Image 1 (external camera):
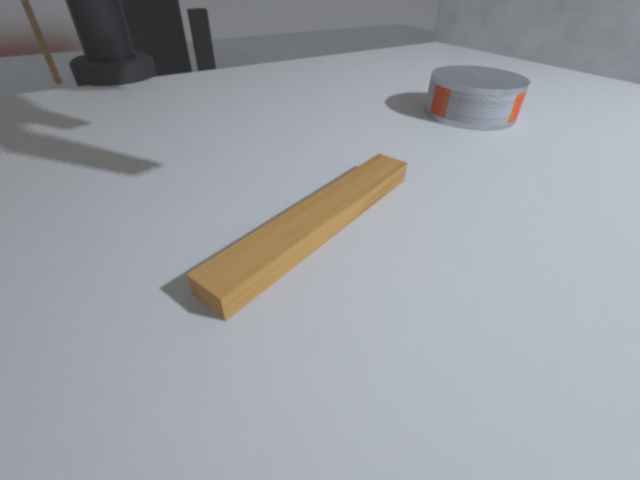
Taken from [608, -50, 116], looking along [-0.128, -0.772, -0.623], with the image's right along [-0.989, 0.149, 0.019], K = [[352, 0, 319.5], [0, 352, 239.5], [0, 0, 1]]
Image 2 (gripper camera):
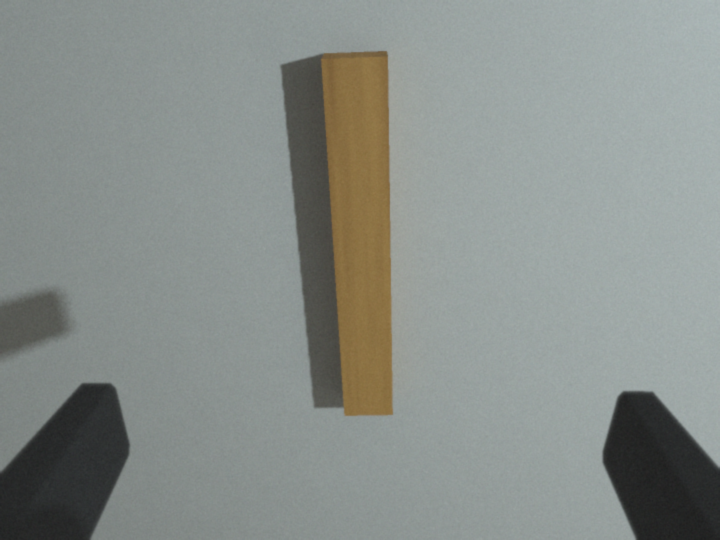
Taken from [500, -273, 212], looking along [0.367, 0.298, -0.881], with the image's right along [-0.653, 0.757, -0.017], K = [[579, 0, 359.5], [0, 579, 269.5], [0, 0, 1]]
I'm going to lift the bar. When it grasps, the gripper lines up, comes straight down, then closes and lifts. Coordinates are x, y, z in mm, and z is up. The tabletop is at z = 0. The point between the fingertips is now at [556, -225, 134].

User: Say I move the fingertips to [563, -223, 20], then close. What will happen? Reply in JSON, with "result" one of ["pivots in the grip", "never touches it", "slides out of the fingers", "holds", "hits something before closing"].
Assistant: {"result": "never touches it"}
